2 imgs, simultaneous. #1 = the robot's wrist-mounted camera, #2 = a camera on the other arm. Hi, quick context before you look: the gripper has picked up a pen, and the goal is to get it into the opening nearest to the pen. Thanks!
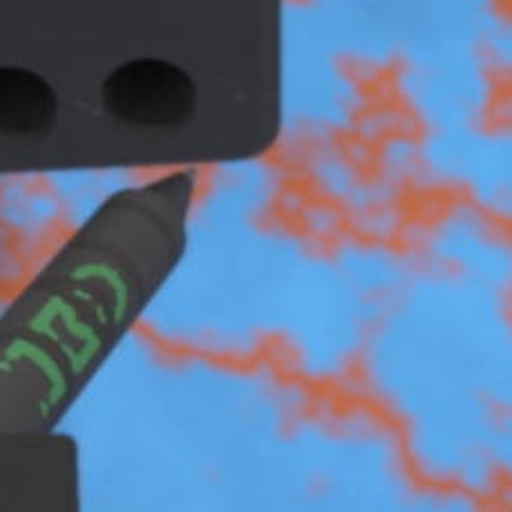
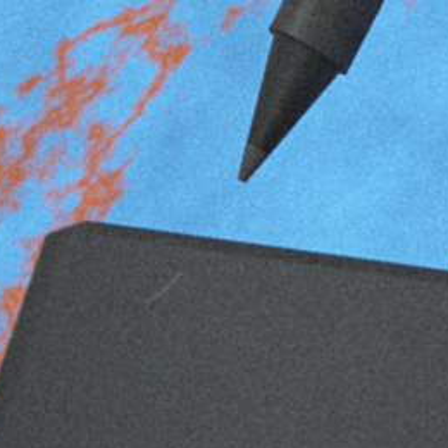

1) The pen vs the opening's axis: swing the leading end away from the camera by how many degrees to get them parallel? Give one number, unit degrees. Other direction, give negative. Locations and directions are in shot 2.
-22
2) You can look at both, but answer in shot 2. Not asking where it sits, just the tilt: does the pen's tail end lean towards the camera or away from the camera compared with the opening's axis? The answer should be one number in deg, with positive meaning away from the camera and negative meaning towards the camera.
-22
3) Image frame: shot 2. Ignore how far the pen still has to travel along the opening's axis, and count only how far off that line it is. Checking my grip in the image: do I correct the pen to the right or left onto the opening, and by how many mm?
Right, 5 mm
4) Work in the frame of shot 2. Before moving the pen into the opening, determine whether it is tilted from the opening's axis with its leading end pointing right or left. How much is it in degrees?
11 deg left
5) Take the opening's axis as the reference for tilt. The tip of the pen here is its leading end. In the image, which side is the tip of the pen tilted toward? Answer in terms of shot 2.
Left
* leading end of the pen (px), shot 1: x=192, y=170
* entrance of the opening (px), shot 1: x=148, y=100
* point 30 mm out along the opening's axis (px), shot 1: x=149, y=277
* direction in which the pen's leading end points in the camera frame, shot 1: [0.34, -0.55, 0.76]
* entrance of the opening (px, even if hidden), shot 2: x=249, y=305
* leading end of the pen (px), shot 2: x=241, y=181
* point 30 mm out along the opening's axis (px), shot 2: x=318, y=68
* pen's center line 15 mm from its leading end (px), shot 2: x=303, y=61
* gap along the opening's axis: 14 mm
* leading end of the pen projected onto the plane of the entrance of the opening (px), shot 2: x=206, y=296
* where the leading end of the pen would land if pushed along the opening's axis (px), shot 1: x=189, y=92
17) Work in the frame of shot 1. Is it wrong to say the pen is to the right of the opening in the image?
No
